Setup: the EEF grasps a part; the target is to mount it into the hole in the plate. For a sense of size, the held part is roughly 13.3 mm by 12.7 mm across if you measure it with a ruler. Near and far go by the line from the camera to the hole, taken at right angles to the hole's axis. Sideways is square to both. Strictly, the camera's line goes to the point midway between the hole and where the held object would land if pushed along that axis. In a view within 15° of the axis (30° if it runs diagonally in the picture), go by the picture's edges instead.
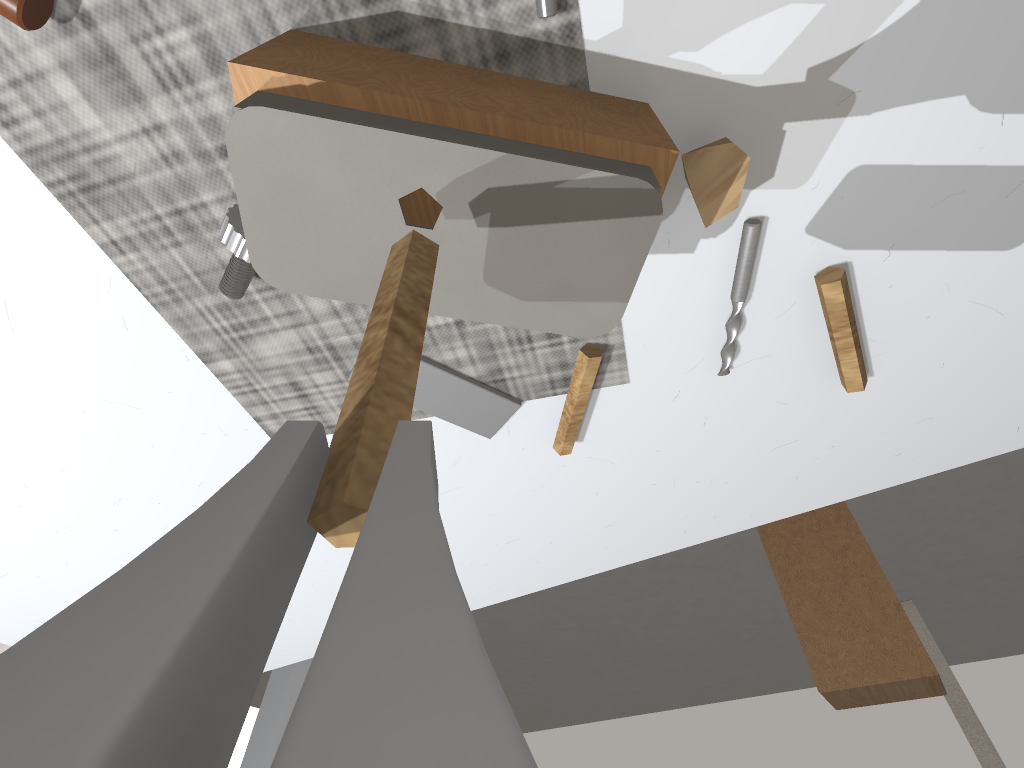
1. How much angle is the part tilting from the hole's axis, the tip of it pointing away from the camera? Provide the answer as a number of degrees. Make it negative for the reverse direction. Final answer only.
1
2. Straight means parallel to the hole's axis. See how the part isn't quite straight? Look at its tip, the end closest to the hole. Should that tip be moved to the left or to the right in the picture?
Right
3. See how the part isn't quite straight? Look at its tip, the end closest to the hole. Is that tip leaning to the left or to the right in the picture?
Left
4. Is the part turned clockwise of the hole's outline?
No.
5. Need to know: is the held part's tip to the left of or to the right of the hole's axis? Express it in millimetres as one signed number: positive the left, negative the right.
-3
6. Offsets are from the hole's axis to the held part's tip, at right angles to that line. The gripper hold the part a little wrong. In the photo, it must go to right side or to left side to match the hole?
Left side
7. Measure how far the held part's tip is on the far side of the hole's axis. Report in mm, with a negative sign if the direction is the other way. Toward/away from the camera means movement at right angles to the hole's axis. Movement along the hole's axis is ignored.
1
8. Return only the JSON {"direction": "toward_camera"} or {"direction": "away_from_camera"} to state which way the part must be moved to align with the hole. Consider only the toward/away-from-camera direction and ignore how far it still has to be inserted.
{"direction": "toward_camera"}
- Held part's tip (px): [416, 252]
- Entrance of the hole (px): [420, 210]
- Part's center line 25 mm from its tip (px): [405, 302]
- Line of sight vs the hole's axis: 26°
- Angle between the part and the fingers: 11°
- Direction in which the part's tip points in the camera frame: [-0.03, -0.68, 0.73]
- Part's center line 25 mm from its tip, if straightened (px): [401, 302]
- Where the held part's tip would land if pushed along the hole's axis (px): [428, 215]
